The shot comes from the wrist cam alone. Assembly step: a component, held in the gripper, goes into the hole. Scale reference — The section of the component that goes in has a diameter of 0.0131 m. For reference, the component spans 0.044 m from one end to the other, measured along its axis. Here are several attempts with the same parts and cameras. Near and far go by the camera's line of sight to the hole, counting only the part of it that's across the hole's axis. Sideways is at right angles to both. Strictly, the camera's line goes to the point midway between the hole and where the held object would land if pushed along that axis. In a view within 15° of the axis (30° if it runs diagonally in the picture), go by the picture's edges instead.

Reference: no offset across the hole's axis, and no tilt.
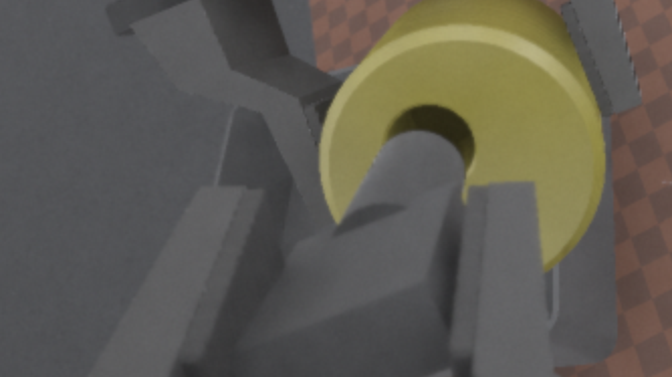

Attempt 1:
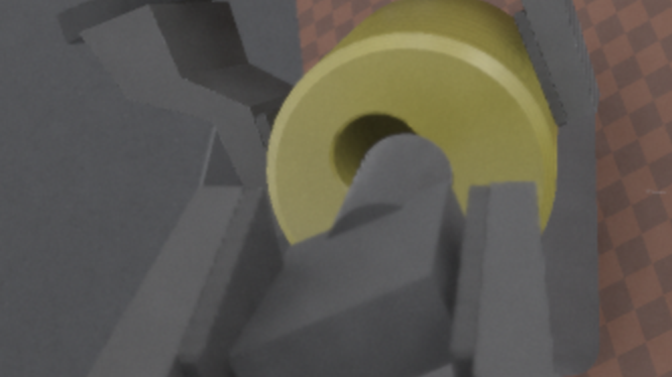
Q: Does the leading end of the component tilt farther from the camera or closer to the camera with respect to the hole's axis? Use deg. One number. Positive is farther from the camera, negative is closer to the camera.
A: +1.8
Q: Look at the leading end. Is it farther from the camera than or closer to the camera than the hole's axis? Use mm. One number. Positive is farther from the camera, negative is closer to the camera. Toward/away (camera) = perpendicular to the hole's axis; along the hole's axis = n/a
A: -2.8
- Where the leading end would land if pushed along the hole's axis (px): [416, 156]

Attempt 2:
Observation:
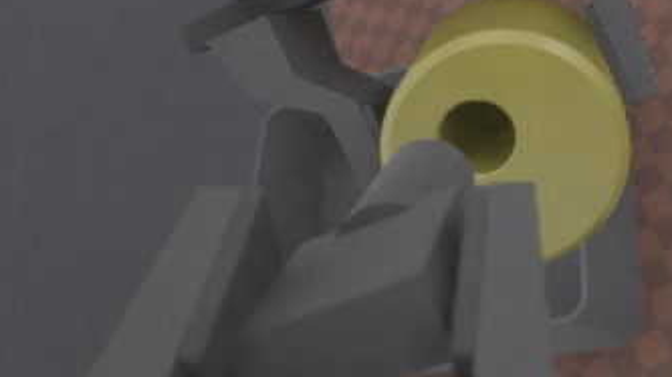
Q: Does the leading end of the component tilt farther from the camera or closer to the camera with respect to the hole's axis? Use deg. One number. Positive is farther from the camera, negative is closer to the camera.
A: +1.7
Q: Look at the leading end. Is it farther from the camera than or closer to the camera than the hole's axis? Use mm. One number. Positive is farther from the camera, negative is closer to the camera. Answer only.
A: -2.8
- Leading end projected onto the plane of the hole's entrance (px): [454, 115]

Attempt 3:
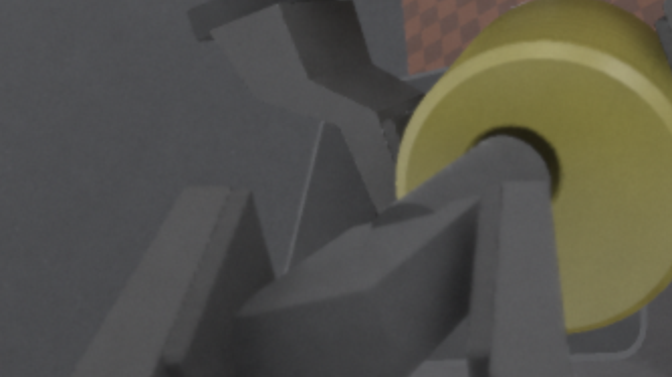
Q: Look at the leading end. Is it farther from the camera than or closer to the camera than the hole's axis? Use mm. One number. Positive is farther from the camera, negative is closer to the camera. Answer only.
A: +0.1
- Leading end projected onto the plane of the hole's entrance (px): [512, 174]

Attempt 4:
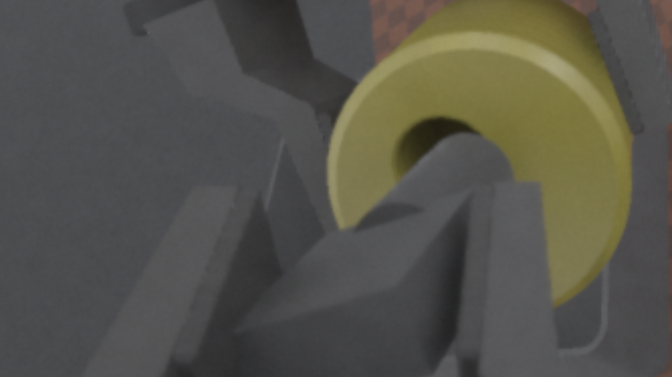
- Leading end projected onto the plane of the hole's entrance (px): [472, 173]

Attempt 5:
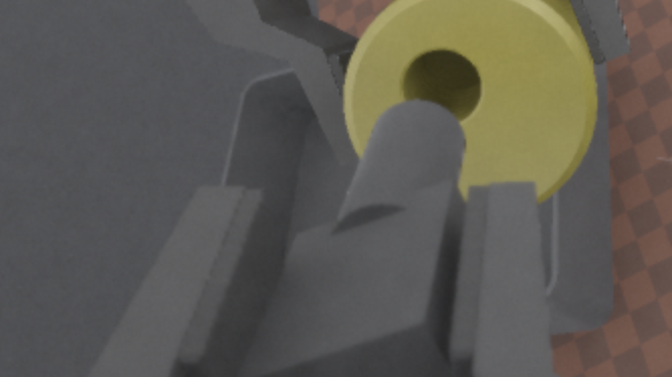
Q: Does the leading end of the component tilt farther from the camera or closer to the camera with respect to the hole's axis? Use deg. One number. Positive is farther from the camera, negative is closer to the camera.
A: -10.3
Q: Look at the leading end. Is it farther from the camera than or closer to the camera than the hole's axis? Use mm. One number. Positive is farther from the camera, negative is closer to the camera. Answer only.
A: -1.6
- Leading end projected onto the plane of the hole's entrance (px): [446, 80]

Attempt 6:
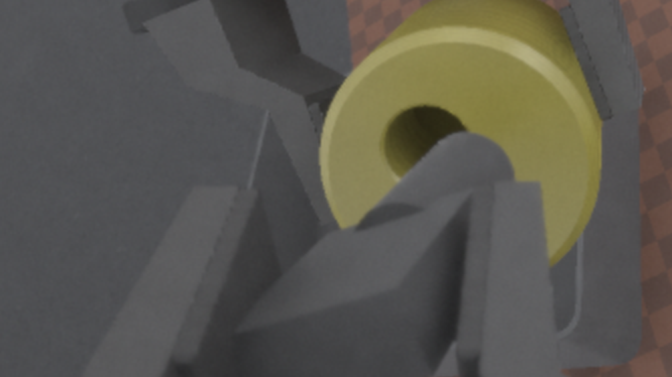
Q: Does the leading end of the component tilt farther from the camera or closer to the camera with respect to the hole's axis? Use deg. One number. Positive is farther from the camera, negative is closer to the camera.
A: -4.2
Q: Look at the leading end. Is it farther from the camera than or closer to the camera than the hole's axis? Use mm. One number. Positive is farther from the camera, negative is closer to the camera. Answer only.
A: -4.3
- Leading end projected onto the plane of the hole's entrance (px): [483, 145]

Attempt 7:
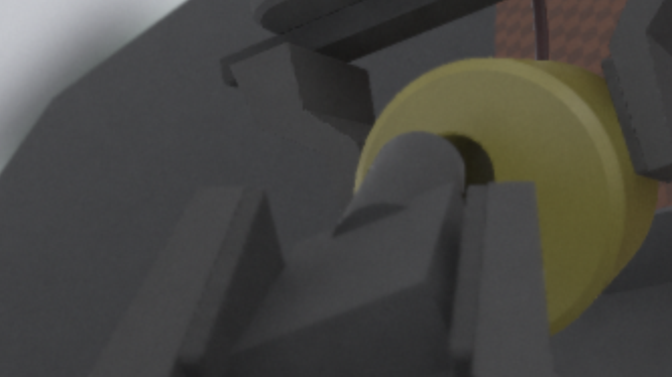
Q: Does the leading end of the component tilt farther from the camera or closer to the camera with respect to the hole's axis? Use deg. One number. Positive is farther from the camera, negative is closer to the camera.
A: +9.6
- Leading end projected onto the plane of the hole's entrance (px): [452, 165]
